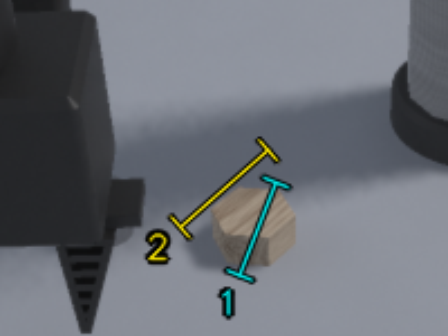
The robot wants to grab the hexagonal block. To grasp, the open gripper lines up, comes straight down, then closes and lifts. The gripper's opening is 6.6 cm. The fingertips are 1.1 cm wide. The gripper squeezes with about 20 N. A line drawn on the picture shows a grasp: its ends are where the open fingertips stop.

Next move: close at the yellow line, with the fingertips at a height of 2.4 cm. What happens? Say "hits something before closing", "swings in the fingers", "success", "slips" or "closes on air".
closes on air
